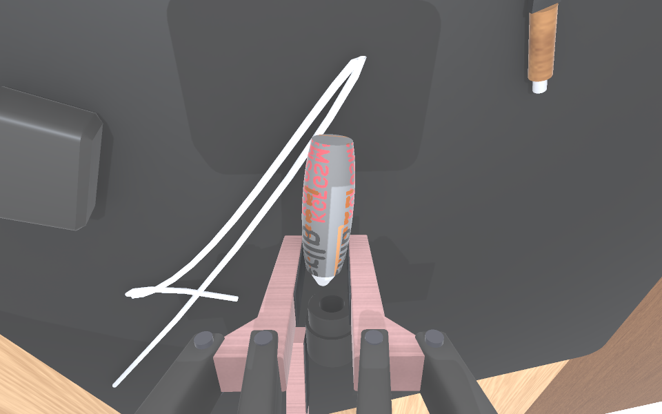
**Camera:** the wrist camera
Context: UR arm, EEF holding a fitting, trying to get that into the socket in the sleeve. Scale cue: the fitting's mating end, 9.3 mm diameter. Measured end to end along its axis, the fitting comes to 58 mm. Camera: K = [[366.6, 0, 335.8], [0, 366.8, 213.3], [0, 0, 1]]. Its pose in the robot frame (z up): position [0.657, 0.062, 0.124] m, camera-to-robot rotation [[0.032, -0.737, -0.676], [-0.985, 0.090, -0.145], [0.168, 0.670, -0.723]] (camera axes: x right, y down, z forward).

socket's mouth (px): (331, 303)
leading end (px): (322, 282)
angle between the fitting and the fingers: 91.3 degrees

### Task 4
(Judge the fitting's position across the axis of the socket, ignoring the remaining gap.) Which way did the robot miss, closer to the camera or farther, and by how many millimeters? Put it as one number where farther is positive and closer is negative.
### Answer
-1.1 mm

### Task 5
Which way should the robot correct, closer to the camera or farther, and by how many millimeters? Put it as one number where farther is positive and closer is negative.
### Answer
+1.1 mm

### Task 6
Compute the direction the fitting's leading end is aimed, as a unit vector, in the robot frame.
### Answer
[-0.96, 0.09, 0.27]
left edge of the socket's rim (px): (319, 304)
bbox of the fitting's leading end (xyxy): [317, 279, 327, 285]
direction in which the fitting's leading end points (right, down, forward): [-0.07, 0.89, 0.44]

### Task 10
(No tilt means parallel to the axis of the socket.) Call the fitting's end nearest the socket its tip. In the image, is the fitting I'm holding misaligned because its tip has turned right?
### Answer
No

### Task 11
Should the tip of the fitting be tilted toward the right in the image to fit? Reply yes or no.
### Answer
yes

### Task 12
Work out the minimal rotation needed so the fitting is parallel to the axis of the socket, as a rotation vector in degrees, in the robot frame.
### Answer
[1, 0, 5]
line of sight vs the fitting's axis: 52.9 degrees
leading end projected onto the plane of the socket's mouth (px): (323, 305)

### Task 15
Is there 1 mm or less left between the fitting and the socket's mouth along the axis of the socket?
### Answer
no

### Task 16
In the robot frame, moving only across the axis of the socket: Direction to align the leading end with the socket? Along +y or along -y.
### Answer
-y
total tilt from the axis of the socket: 5.0 degrees
